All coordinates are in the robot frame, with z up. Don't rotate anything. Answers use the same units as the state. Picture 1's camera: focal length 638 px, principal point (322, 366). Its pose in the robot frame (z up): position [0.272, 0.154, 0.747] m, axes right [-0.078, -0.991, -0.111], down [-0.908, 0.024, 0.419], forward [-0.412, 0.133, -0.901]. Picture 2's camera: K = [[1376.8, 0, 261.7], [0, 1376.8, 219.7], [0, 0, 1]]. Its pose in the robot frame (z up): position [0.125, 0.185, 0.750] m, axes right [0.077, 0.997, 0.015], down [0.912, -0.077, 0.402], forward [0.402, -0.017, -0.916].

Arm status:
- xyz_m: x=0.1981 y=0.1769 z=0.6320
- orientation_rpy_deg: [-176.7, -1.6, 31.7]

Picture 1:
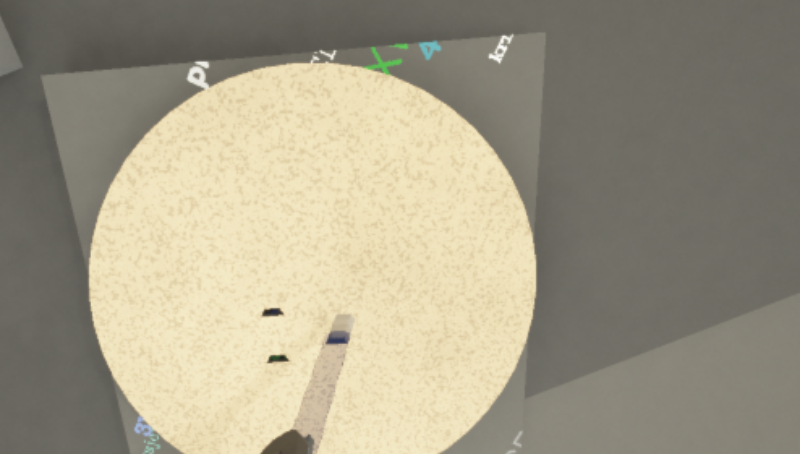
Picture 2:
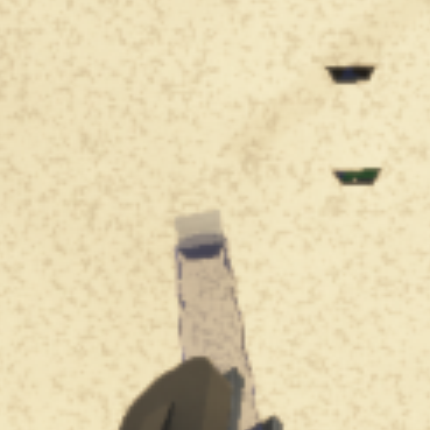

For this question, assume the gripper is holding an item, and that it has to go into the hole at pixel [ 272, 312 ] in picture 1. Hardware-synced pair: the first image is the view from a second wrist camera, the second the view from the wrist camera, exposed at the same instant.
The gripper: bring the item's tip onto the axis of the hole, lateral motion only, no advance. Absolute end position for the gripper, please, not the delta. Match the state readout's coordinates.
x=0.1971 y=0.1993 z=0.6352
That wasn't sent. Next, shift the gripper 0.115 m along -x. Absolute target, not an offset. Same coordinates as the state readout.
x=0.0831 y=0.1769 z=0.6320
